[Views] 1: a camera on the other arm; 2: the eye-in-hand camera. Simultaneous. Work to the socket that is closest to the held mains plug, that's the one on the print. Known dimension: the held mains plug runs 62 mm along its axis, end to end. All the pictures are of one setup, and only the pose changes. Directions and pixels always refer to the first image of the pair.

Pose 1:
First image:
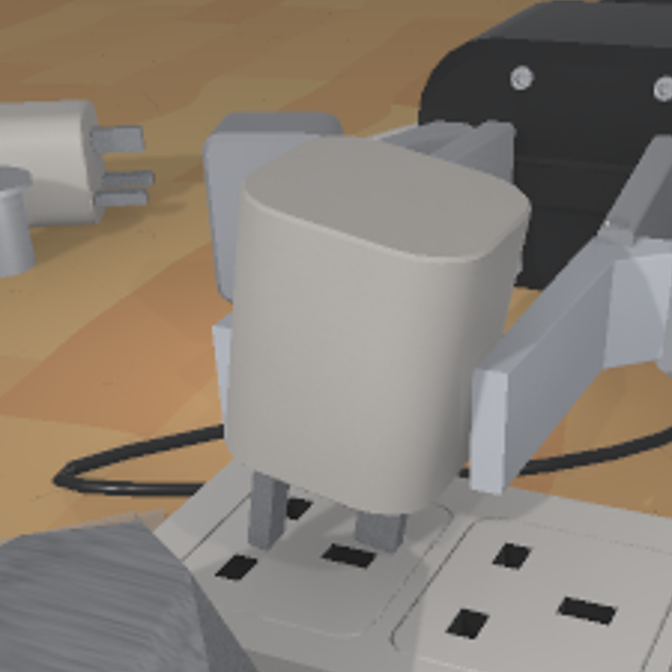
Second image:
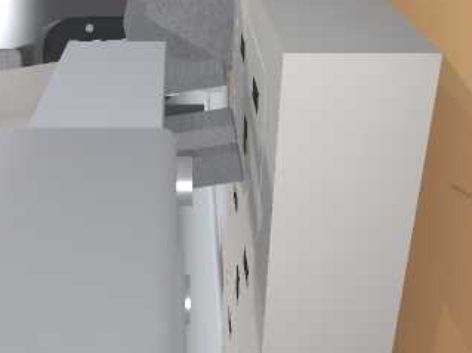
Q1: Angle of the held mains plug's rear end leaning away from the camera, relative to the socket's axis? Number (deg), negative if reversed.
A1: -5
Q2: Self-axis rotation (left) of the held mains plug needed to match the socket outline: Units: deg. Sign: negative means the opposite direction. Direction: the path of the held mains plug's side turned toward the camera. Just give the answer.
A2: 0
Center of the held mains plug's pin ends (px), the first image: (340, 528)
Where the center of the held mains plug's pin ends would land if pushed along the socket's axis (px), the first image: (341, 540)

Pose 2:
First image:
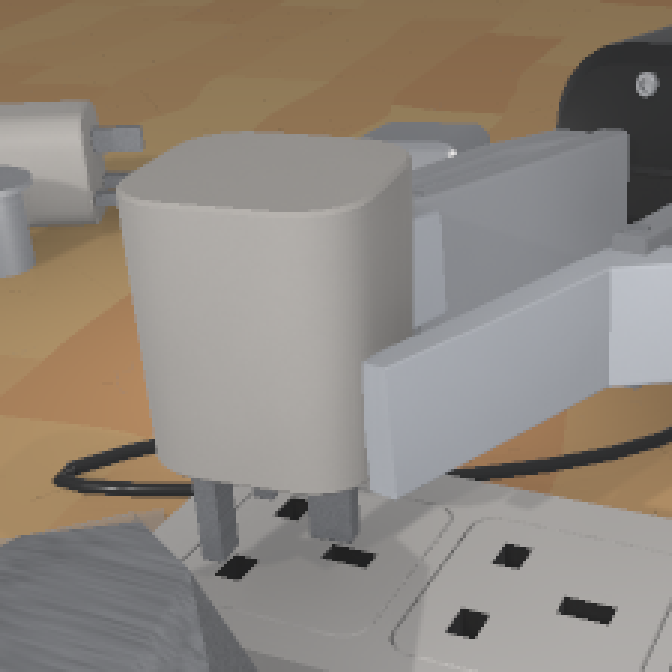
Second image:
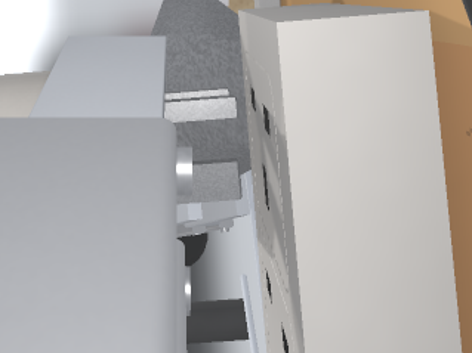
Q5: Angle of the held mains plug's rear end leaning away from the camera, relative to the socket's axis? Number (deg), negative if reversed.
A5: 0
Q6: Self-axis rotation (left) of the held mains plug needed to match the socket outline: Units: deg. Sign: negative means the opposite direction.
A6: 6
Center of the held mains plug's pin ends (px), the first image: (295, 529)
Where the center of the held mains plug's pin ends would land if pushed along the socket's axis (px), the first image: (297, 554)
